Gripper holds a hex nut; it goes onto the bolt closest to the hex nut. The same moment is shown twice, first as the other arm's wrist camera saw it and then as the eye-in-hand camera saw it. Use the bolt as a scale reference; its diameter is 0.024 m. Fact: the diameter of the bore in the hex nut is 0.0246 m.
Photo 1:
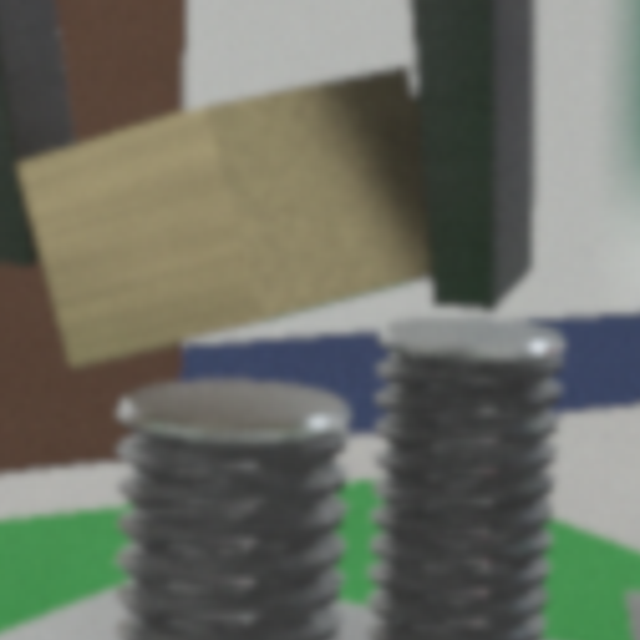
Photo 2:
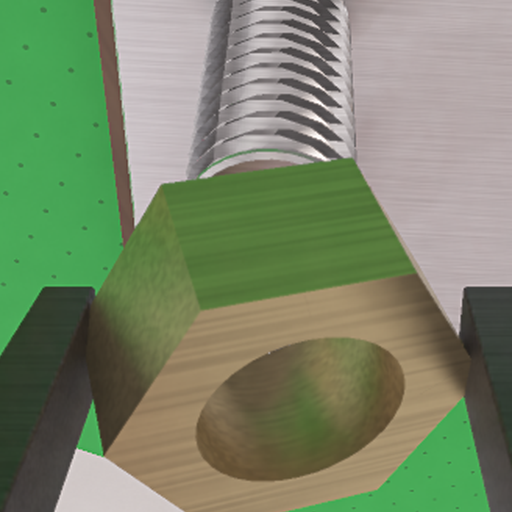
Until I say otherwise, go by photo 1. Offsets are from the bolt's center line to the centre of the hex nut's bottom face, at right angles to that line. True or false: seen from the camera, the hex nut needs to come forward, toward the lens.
True
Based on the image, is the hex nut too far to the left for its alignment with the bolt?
No
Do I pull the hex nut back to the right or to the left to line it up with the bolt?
left
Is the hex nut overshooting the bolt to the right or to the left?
right
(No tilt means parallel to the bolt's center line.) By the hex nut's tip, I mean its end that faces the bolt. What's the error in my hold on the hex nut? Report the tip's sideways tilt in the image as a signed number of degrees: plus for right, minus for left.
16°
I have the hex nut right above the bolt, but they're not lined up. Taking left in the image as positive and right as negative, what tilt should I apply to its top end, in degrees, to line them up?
-16°
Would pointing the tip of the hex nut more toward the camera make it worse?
Yes
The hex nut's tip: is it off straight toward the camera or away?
Toward, by 8°.
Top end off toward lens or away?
away
